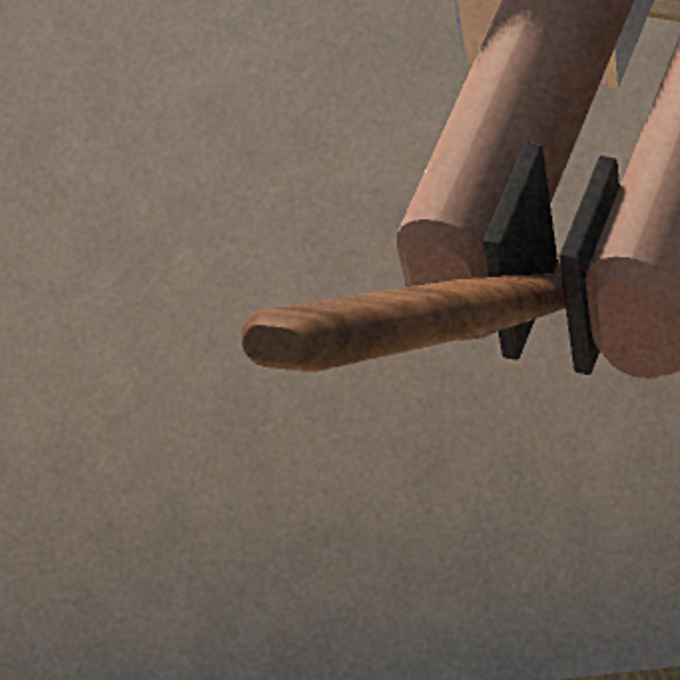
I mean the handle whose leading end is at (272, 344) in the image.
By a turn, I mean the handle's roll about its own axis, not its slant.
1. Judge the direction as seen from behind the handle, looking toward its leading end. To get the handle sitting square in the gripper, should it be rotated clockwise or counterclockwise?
counterclockwise

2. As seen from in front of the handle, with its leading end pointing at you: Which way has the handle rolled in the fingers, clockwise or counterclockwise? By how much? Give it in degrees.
counterclockwise, 5°

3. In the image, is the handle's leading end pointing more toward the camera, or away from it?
toward

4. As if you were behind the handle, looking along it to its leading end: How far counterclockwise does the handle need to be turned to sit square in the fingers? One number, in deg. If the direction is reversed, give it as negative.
5
